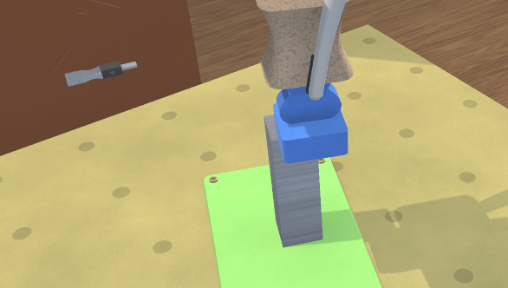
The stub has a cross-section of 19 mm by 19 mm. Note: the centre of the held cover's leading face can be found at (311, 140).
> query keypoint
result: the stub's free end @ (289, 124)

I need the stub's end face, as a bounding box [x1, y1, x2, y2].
[263, 109, 316, 141]

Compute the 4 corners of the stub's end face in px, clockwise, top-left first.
(263, 116), (307, 109), (316, 133), (271, 141)

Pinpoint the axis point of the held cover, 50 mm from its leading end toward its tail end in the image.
(304, 30)

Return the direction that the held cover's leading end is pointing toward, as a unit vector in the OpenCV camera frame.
[0.00, 0.77, 0.64]

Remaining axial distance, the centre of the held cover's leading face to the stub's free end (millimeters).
3 mm

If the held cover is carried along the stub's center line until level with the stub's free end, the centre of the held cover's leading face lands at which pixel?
(311, 145)

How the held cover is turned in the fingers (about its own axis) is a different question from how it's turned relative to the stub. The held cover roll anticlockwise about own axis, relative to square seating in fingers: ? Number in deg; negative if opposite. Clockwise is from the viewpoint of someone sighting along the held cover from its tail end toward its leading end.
-3

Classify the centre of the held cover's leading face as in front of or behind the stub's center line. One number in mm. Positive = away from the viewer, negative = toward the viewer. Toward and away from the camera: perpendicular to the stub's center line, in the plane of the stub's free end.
-16

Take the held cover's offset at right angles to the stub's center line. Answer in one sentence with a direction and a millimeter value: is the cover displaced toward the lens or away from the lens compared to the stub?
It is displaced 16 mm toward the lens.

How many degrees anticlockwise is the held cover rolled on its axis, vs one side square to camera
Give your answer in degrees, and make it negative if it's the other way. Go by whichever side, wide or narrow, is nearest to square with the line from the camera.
+8

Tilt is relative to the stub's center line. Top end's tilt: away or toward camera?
toward

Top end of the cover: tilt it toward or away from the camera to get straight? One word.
away

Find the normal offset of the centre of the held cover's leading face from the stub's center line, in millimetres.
18 mm
